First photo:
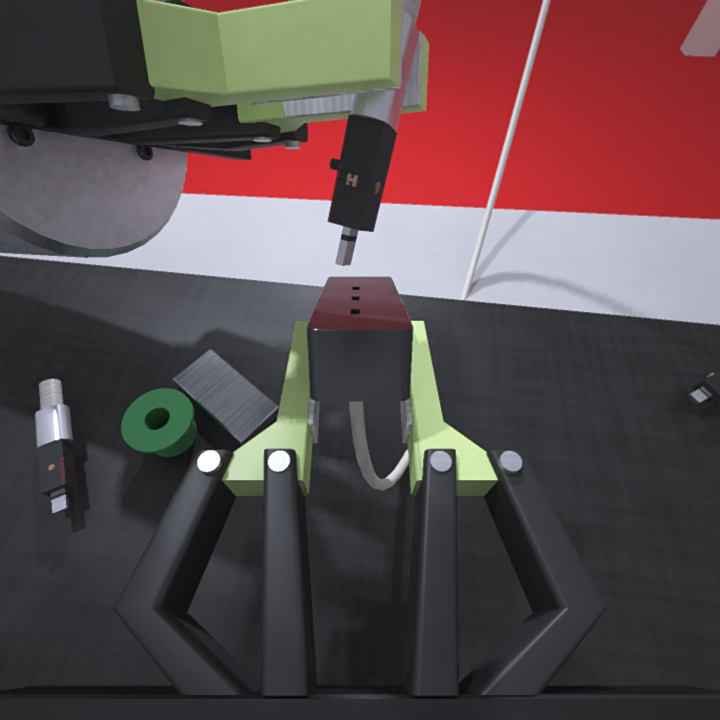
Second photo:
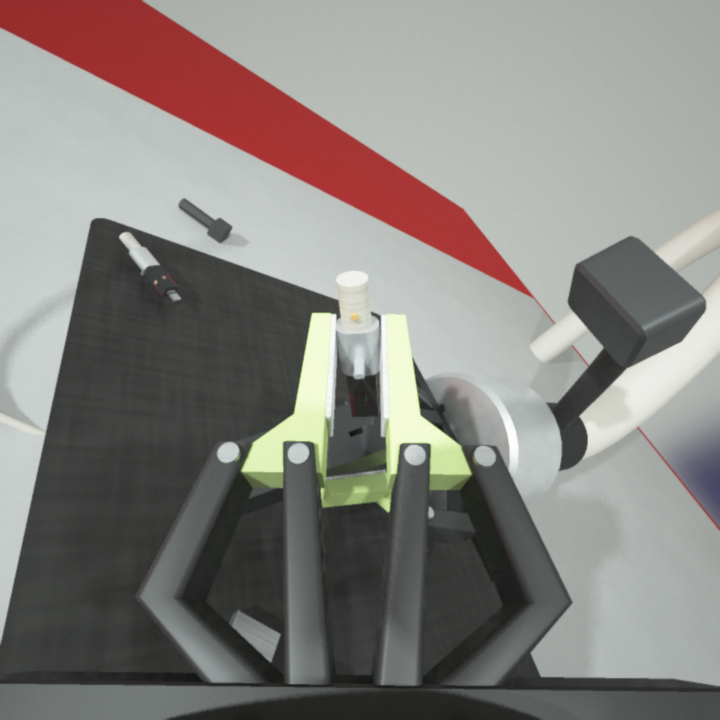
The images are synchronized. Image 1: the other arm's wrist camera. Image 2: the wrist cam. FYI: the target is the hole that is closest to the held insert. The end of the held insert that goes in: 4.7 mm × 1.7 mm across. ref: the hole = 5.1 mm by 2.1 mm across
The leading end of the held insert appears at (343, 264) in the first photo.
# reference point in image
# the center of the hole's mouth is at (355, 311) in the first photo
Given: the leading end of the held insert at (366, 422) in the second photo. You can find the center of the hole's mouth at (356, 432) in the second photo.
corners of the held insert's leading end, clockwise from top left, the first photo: (335, 263), (343, 263), (350, 265), (342, 266)
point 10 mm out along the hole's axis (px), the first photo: (354, 268)
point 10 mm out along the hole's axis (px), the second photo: (356, 420)
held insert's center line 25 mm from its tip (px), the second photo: (361, 372)
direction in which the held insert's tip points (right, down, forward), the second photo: [0.07, 0.72, 0.69]
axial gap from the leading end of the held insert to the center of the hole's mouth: 11.2 mm
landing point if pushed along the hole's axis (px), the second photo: (366, 435)
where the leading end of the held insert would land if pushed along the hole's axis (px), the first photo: (343, 314)
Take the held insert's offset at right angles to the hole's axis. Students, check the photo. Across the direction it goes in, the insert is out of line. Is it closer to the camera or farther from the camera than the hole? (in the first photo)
Closer
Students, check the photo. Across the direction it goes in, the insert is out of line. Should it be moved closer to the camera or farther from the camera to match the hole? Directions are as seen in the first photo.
Farther
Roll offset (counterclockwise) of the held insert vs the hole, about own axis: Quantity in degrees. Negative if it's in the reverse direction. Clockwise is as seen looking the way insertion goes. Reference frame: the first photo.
-21.4
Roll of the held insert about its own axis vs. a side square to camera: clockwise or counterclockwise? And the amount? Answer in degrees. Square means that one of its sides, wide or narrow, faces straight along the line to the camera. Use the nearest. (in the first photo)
21.9° clockwise
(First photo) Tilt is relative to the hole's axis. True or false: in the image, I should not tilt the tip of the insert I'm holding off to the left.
True
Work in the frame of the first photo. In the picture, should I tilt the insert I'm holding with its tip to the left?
No
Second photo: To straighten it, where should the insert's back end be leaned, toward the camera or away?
It should be leaned toward the camera.
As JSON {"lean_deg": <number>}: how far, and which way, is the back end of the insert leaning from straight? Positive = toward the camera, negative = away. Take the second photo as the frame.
{"lean_deg": -12.4}
